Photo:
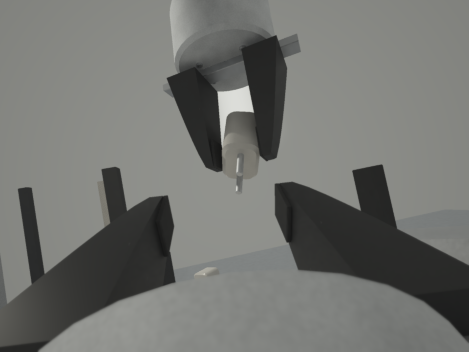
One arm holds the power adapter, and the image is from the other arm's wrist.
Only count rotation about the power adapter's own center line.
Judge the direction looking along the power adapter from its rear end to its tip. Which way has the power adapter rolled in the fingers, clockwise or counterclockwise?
counterclockwise
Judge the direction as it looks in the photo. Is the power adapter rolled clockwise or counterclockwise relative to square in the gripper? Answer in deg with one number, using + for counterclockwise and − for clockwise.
-23
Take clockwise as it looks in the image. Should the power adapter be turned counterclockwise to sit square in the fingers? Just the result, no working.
yes
